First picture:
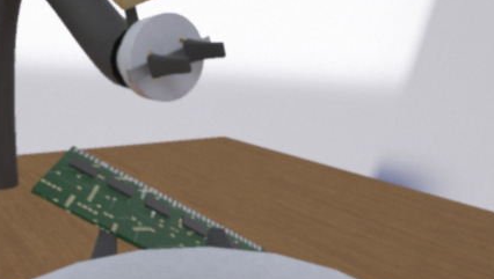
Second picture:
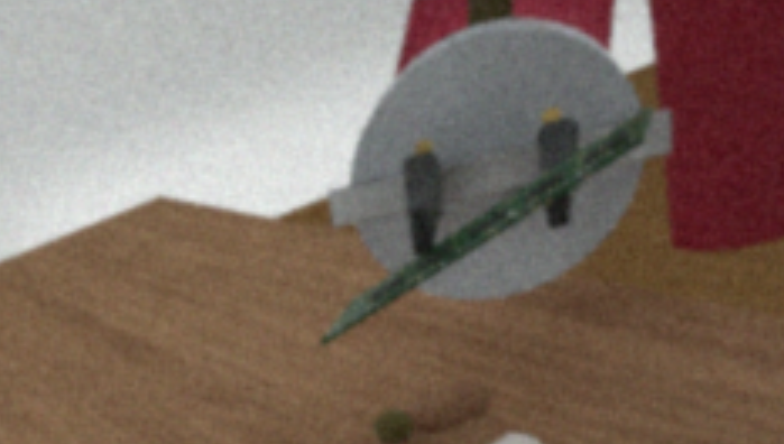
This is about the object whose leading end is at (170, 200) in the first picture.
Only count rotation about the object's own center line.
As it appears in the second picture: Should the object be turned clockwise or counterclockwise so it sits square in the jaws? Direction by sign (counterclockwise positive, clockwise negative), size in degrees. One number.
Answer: -26

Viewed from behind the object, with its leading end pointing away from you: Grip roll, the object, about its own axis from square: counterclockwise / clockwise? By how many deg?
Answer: Clockwise, 26 degrees

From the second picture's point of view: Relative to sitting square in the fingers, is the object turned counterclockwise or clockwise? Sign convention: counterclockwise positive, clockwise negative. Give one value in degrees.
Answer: 26

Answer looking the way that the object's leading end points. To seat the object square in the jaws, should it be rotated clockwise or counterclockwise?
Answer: Counterclockwise
